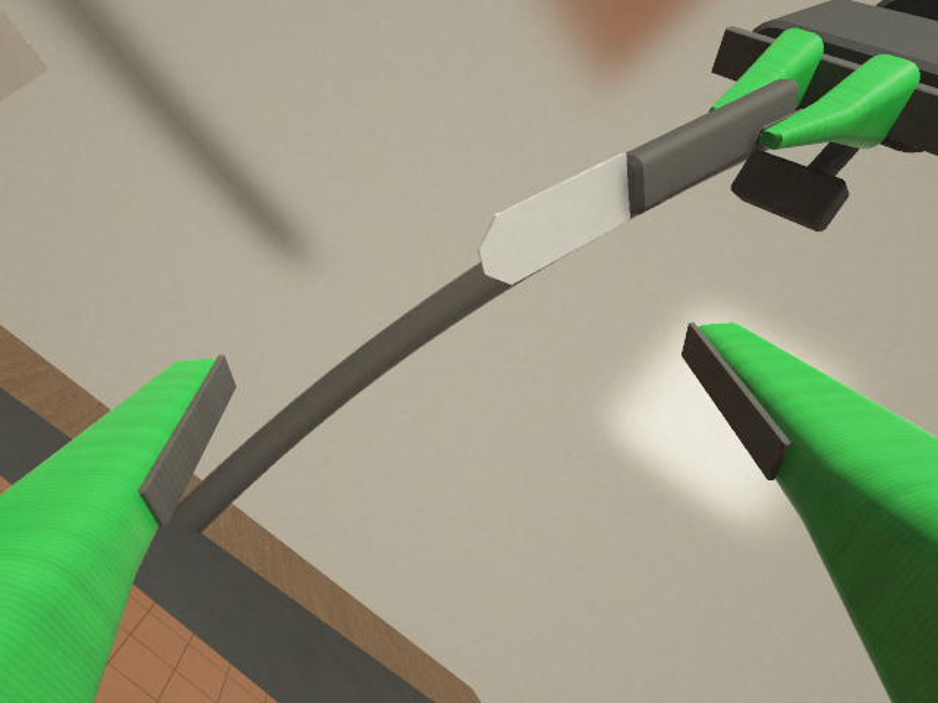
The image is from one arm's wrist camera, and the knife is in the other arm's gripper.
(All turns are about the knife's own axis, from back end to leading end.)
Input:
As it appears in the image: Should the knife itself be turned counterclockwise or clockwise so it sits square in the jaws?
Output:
Clockwise
